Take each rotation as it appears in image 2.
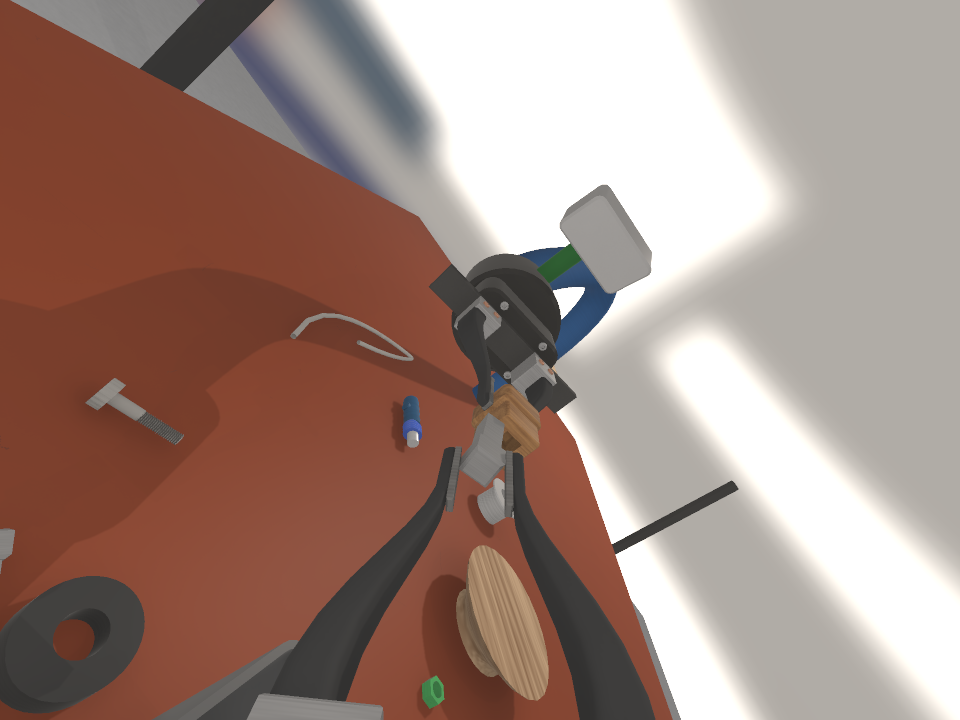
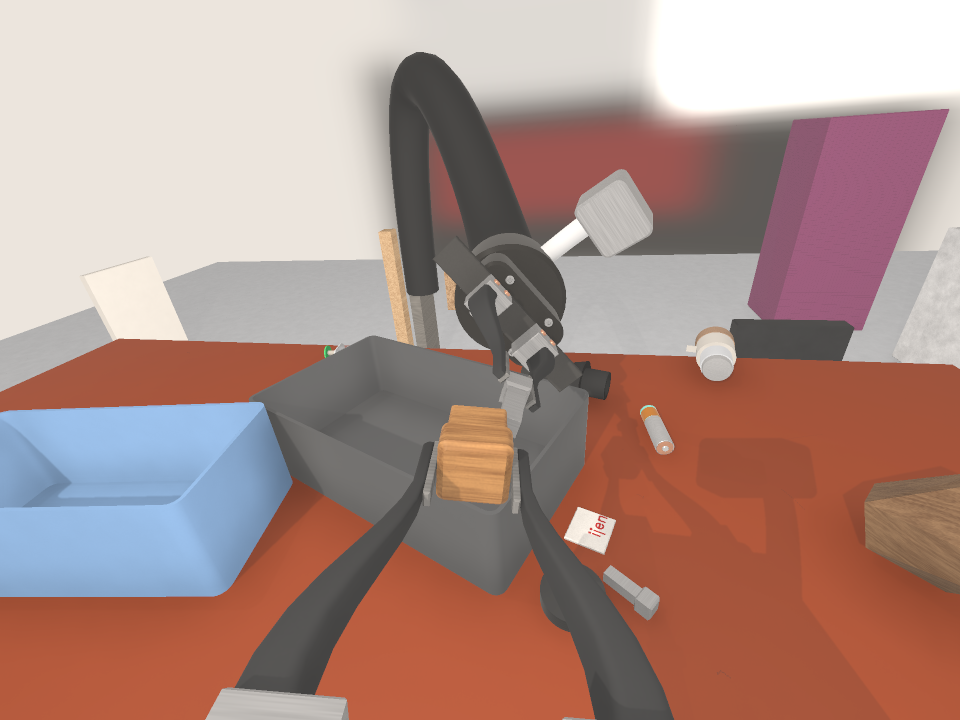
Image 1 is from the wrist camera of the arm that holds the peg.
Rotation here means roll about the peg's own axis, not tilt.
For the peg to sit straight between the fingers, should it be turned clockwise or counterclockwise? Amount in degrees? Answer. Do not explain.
clockwise, 31.6°

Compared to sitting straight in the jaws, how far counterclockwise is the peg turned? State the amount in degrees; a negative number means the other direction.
31.6
